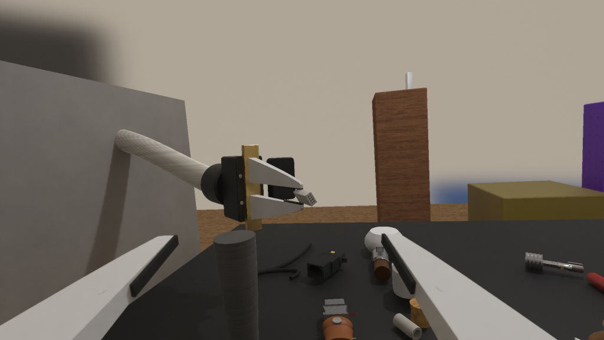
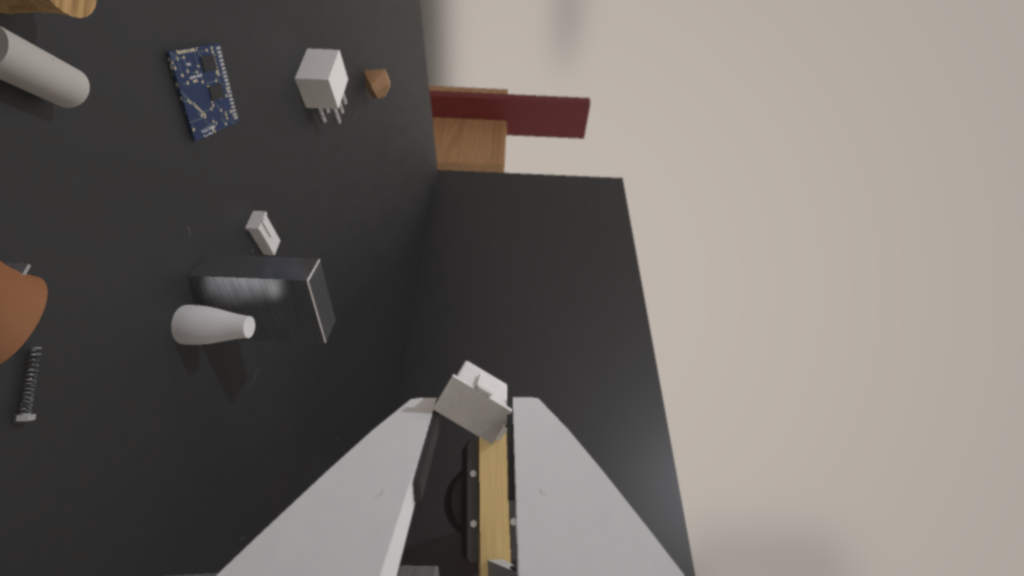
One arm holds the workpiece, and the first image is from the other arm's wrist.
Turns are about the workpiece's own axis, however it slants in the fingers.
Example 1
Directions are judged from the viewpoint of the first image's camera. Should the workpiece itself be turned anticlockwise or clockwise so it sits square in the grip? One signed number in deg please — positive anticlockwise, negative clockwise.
-31
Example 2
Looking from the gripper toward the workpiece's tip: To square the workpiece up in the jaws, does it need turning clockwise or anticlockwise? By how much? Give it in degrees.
anticlockwise, 31 degrees
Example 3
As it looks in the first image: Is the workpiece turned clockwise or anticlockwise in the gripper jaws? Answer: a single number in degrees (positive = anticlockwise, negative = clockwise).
31
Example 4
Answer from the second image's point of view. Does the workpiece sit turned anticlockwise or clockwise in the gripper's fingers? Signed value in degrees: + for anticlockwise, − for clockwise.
-31
